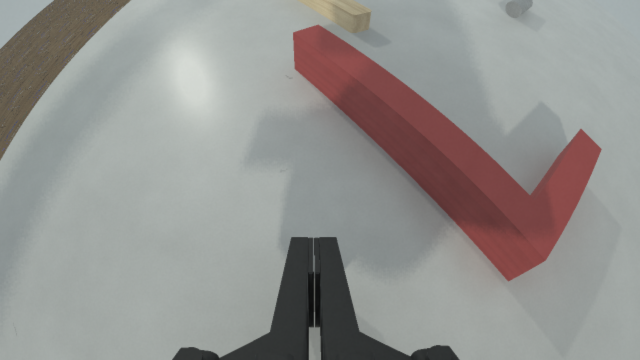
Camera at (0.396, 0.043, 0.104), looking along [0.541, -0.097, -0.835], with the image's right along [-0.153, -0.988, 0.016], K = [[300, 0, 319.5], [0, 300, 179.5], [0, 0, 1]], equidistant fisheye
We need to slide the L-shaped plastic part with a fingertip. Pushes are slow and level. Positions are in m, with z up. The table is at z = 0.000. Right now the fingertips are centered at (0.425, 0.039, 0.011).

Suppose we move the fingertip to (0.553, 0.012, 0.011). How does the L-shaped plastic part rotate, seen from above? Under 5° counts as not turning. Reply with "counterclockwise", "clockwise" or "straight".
clockwise

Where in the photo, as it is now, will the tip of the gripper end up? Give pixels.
(328, 42)

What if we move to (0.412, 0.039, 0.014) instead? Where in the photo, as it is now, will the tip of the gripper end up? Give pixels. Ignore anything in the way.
(320, 301)

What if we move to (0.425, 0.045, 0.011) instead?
(294, 267)
